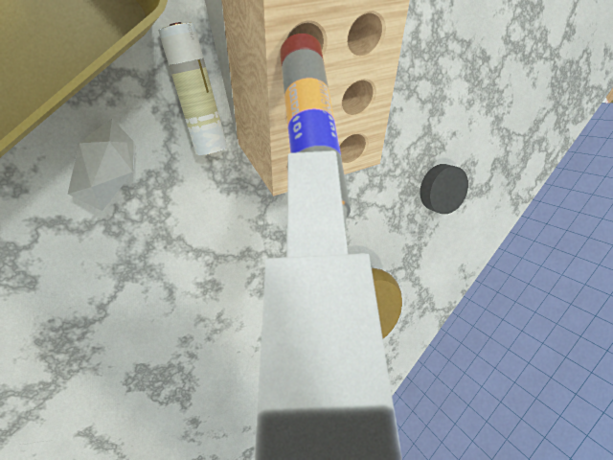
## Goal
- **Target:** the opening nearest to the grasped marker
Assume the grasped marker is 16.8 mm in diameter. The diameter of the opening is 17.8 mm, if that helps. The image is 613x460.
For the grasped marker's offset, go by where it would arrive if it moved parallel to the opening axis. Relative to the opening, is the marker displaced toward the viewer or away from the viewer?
Toward the viewer
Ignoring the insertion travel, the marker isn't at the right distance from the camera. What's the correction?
Move it farther from the camera.
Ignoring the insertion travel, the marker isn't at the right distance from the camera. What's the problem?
It's too close to the camera.
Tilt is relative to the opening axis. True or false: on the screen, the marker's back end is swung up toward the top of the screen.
False
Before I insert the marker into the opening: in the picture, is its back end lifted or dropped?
Dropped
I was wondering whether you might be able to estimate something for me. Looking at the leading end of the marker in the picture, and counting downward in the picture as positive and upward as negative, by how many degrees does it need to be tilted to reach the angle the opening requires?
+24.7°
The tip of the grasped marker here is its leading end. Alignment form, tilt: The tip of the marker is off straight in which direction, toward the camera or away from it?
The tip is off straight by 4.7° away from the camera.
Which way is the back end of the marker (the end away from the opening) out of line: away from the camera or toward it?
Toward it
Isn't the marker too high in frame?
No
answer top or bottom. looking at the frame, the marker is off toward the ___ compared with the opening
bottom
